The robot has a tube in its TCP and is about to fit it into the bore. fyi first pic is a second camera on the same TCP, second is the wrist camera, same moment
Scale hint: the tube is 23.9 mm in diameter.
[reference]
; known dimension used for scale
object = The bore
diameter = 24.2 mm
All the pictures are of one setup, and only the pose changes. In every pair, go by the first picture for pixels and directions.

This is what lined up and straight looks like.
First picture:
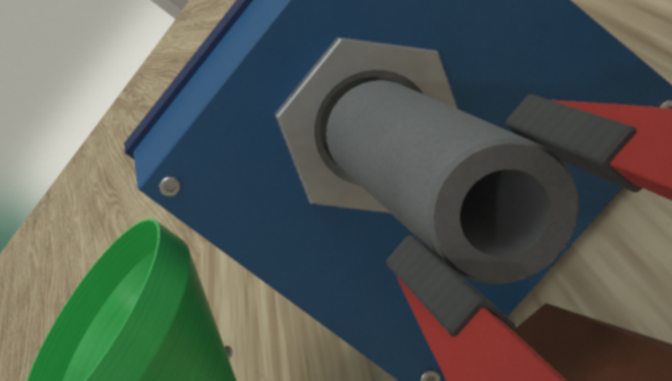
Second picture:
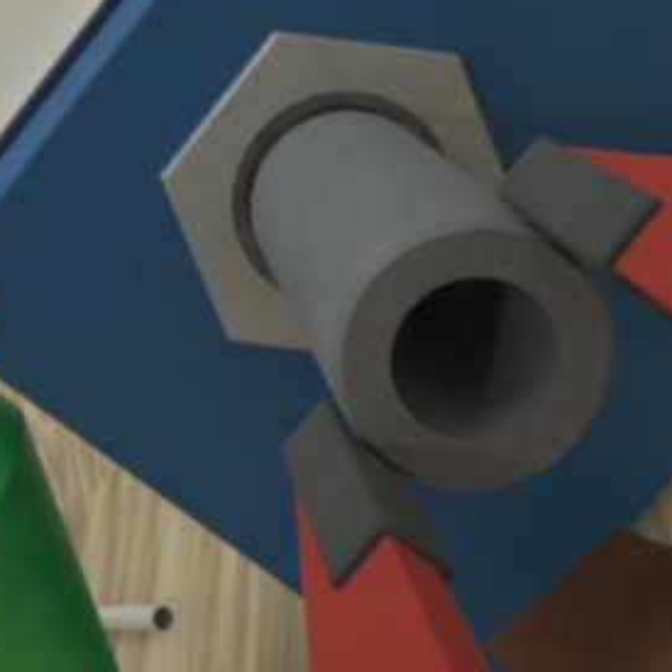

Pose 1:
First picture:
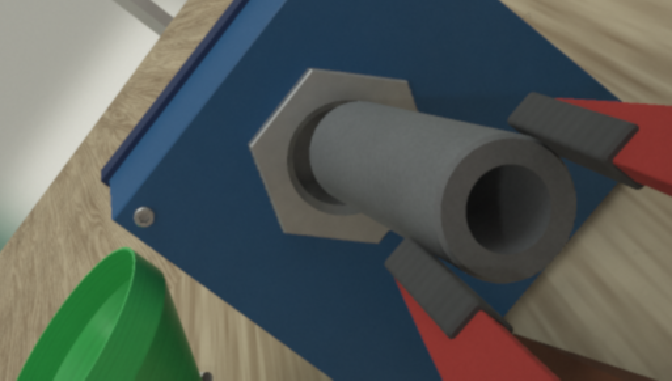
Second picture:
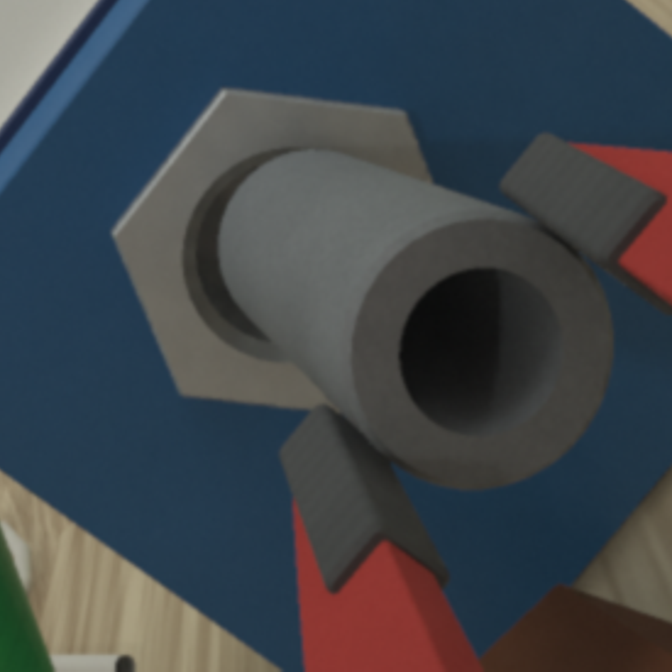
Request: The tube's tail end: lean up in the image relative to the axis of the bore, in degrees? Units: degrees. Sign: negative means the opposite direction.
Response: 4
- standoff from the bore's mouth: 3 mm

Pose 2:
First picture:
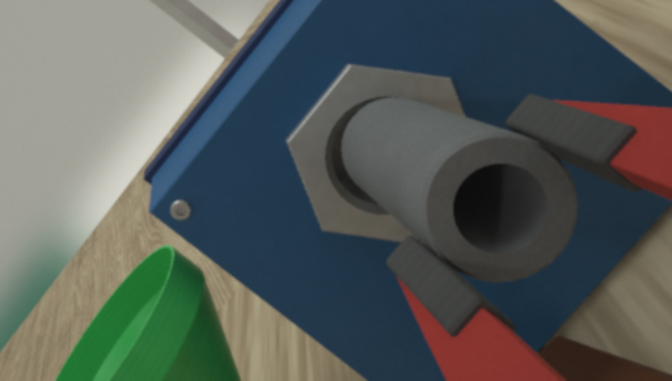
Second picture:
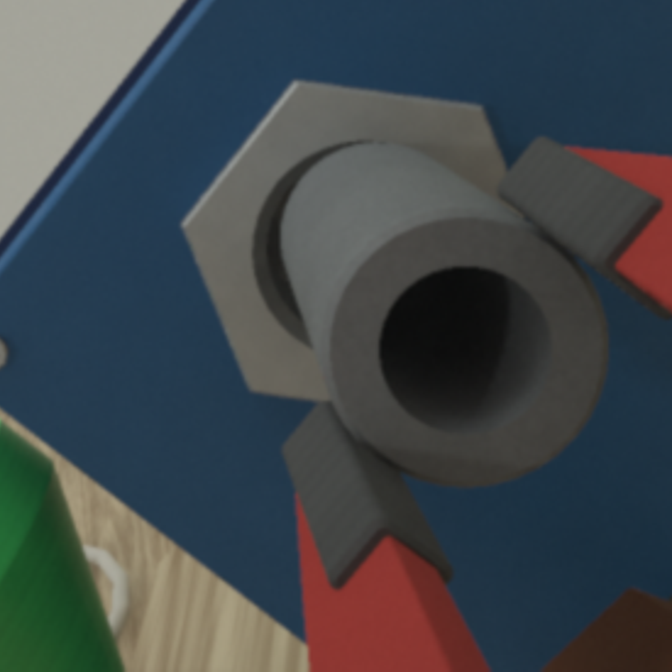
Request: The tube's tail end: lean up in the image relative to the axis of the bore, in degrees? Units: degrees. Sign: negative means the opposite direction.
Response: 2
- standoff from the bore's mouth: 1 mm

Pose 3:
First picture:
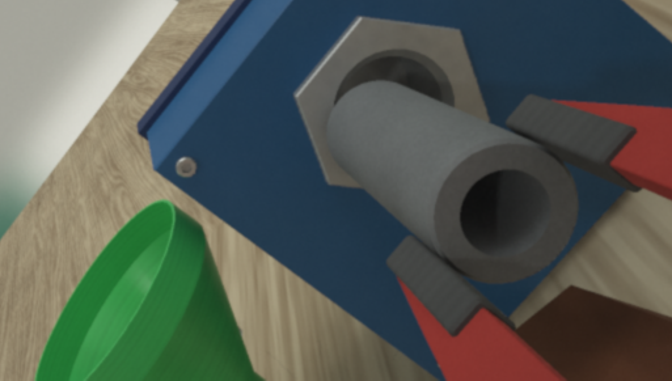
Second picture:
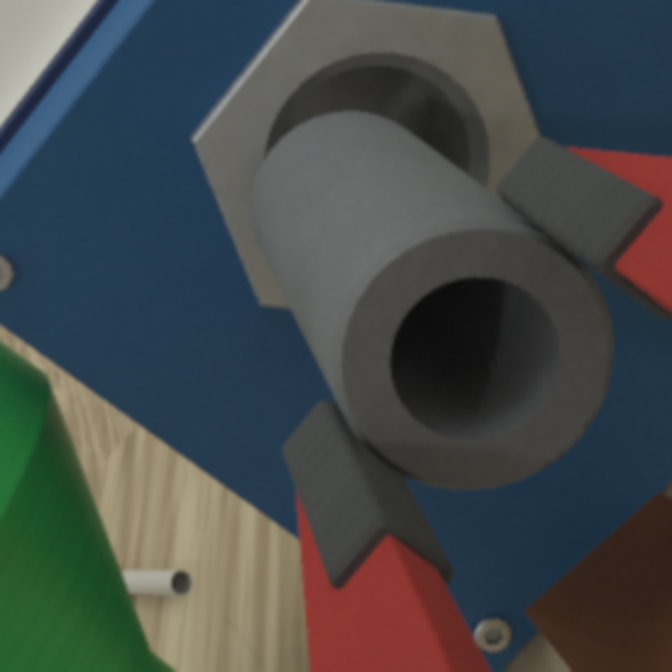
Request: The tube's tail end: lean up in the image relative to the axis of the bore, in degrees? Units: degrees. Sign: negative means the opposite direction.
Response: 1
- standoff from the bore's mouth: 1 mm
